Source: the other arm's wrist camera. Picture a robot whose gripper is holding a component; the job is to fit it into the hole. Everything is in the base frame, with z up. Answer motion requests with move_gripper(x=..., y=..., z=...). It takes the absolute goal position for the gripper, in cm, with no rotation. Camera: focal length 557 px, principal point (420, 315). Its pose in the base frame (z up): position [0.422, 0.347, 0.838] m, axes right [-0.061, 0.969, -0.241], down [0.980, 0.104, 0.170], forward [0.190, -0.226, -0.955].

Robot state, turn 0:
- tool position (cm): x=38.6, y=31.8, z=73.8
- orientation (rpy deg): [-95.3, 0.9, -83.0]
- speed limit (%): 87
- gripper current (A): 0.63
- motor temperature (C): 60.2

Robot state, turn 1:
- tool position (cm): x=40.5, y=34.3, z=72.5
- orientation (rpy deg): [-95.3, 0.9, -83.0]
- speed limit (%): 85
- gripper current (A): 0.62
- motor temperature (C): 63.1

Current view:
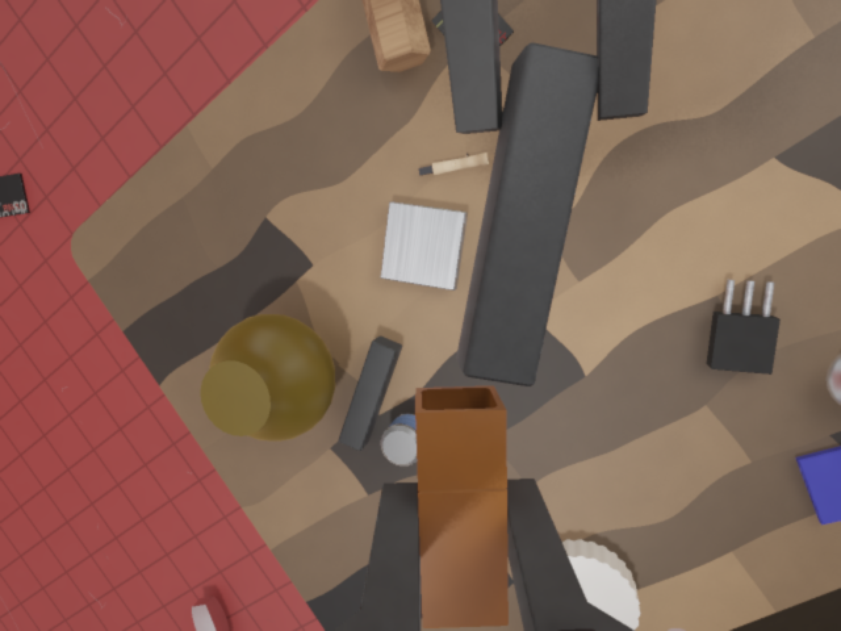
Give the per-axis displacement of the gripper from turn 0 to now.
x=1.9, y=2.5, z=-1.3

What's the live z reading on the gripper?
72.5

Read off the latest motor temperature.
63.1 C

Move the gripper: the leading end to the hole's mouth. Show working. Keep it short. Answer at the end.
Now at x=40.5, y=34.3, z=72.5
Move by x=0.7, y=-0.7, z=-0.3
x: 40.5 + 0.7 = 41.2
y: 34.3 - 0.7 = 33.6
z: 72.5 - 0.3 = 72.2
Answer: move_gripper(x=41.2, y=33.6, z=72.2)
